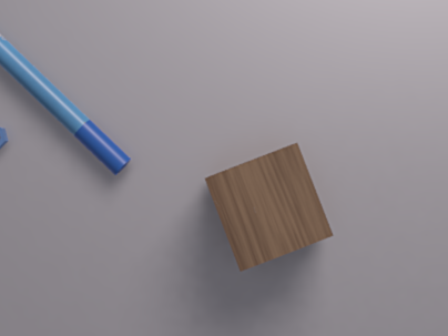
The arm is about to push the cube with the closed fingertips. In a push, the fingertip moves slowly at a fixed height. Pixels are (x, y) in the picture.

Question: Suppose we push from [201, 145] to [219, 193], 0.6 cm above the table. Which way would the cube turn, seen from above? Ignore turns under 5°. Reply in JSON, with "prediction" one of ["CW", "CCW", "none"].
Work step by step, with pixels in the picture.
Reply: In the picture, it goes mostly down.
The center of mass is at [267, 204].
The push's line passes left of the center of mass.
Pushing down, left of the center of mass, turns it counterclockwise.
Answer: {"prediction": "CCW"}
